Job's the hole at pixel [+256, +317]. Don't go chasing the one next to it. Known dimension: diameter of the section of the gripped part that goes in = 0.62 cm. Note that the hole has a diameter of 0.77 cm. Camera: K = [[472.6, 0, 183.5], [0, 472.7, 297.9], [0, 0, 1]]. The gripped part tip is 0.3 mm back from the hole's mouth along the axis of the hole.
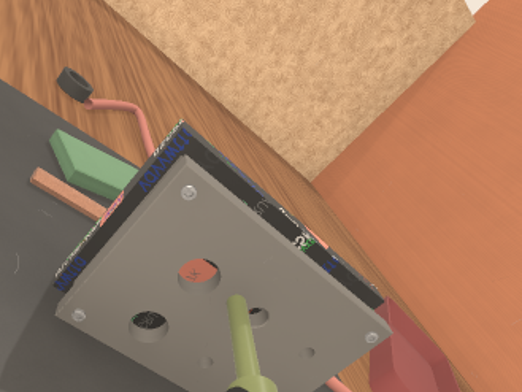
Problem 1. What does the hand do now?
Swing the gripped part's tail end 2° further from the camera, pivoting on its tip. Shift the gripped part 0.0051 m to the right and 0.0082 m further from the camera. Then slide it straight in.
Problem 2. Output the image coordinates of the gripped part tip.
(236, 302)
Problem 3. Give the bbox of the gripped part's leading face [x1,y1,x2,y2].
[226, 294, 245, 310]
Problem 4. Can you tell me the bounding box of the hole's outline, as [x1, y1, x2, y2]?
[244, 308, 268, 327]
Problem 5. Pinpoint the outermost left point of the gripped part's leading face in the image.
(226, 305)
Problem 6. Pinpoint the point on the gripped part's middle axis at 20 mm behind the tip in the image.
(243, 343)
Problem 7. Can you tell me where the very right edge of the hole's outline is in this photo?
(268, 315)
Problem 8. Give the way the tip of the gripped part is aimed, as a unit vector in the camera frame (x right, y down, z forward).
[0.00, -0.56, 0.83]
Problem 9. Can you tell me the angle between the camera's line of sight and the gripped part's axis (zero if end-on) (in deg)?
35
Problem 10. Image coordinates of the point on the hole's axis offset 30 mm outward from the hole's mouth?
(275, 386)
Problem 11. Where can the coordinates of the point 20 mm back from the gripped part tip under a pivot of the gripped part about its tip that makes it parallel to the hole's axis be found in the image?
(245, 345)
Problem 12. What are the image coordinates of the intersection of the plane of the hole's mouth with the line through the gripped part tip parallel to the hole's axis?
(236, 302)
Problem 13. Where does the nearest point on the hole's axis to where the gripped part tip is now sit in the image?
(256, 318)
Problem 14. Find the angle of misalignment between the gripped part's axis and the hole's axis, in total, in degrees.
3
